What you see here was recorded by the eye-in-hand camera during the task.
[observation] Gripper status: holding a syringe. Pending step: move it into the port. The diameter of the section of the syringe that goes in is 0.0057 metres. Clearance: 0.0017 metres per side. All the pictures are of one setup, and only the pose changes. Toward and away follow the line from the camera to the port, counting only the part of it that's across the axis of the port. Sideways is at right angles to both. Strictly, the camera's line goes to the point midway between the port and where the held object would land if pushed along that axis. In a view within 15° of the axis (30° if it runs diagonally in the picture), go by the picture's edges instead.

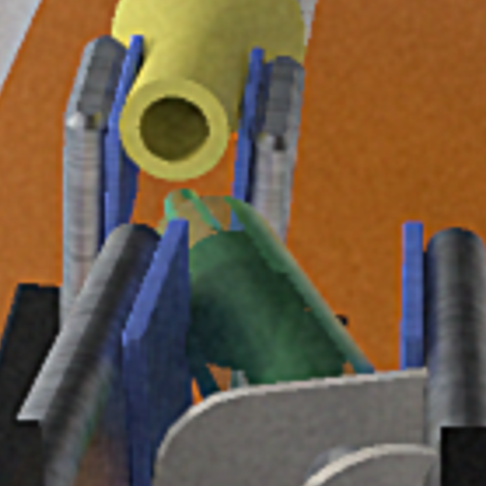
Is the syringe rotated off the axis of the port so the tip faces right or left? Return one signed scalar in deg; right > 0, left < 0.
-13
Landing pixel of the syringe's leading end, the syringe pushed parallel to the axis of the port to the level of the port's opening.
[198, 159]

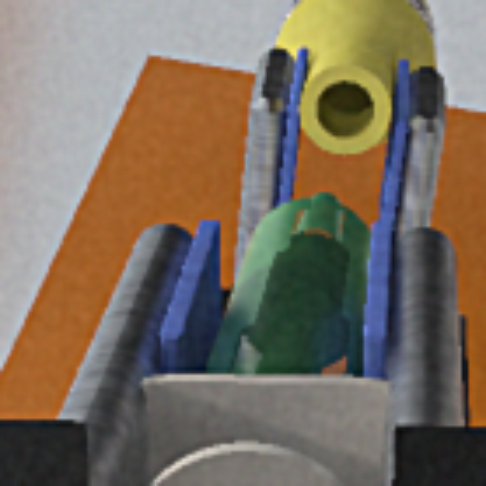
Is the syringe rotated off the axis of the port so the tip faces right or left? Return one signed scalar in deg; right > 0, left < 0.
0
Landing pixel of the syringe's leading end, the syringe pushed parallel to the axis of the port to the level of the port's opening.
[343, 116]

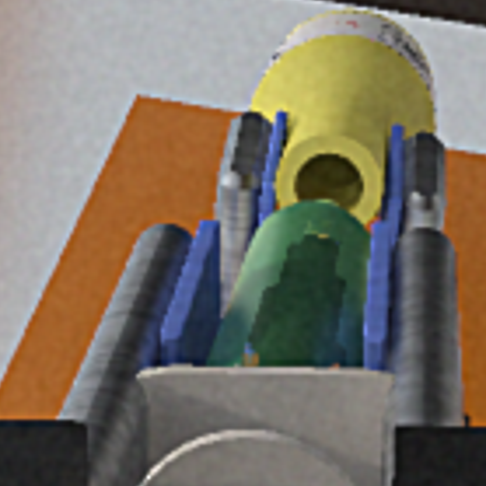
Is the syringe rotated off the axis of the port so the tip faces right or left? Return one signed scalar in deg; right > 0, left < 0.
0
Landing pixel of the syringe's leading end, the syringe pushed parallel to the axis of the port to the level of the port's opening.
[330, 189]

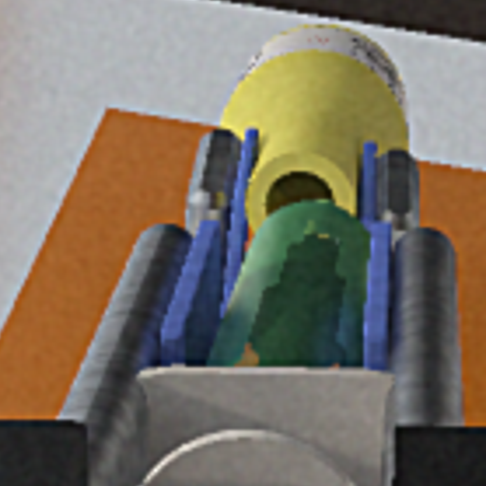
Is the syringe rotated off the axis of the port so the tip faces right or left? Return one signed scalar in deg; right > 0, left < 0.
1
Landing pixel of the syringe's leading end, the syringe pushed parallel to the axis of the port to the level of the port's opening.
[327, 197]

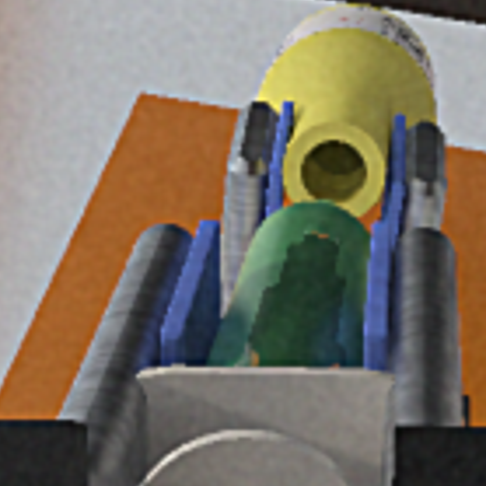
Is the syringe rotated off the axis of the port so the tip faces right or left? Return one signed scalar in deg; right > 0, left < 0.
0
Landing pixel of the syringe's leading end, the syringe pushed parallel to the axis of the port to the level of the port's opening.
[333, 172]
